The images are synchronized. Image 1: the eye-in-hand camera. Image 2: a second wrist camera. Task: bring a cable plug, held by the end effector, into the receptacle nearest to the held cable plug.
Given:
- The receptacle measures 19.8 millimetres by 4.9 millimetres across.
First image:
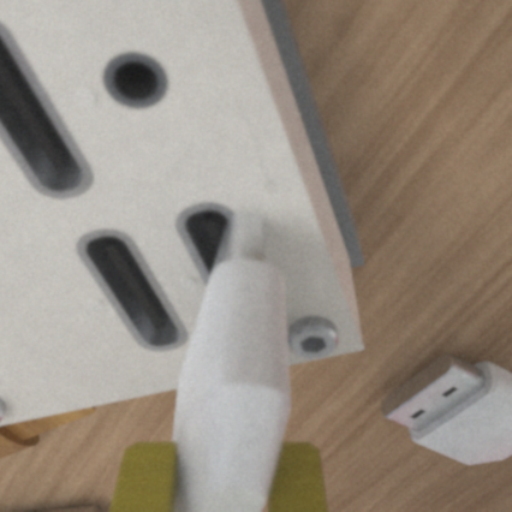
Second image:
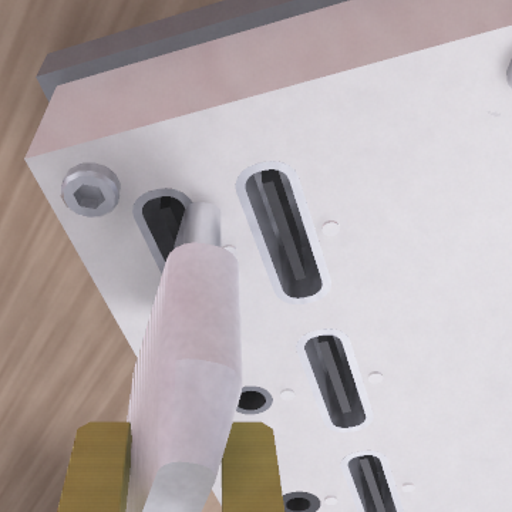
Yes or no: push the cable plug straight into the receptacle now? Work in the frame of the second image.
No. Twist the cable plug 32 deg anticlockwise, as seen from its rear end. Then guide it straight in.
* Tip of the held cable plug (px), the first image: (229, 271)
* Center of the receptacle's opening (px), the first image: (230, 272)
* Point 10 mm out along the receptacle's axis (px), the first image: (227, 341)
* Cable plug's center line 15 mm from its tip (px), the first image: (225, 383)
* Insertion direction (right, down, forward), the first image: [-0.01, -0.58, 0.81]
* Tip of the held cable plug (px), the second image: (186, 263)
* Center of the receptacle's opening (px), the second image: (186, 261)
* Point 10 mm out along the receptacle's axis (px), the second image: (182, 327)
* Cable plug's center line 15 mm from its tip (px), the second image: (180, 368)
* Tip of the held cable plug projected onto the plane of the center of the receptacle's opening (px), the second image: (186, 262)
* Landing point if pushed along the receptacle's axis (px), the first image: (229, 271)
